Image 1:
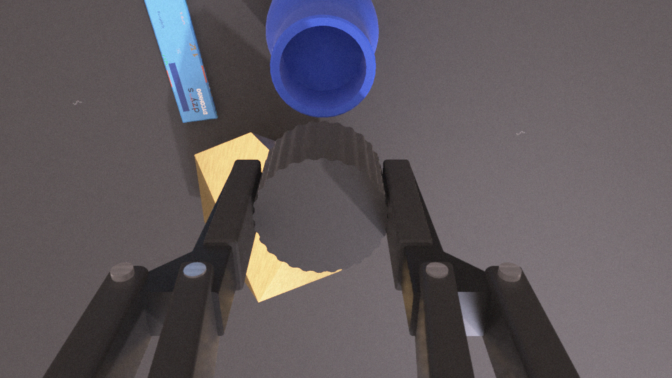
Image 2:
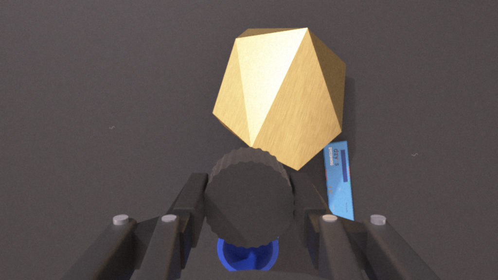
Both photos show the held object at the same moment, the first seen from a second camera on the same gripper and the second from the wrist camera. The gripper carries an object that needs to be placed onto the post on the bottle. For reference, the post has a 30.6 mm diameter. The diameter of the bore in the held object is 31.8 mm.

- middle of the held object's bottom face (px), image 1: (322, 175)
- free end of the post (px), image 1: (323, 69)
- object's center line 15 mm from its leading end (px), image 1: (321, 199)
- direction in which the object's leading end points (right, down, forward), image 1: [0.00, -0.49, 0.87]
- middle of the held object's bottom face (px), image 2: (248, 185)
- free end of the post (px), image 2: (247, 249)
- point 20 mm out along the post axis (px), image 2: (246, 269)
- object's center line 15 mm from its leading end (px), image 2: (248, 196)
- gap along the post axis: 3.3 mm
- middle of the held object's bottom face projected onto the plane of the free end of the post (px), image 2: (248, 183)
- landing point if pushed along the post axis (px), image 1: (322, 170)

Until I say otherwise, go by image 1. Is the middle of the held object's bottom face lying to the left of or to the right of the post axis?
left

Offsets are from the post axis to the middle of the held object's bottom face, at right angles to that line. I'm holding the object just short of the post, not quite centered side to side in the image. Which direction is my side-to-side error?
Leftward.

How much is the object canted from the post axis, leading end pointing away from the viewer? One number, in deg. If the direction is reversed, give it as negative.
2.4

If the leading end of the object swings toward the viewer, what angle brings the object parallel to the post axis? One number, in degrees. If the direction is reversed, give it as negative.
2.4

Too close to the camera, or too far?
Too far.

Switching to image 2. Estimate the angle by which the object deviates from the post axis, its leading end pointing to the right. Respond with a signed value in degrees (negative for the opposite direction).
-1.7

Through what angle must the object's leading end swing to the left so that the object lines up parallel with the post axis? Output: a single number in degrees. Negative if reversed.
-1.7

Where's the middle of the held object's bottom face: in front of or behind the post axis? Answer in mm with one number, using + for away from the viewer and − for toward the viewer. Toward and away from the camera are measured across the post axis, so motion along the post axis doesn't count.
-33.4

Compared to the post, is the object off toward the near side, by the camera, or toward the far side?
Toward the near side, 33.4 mm.
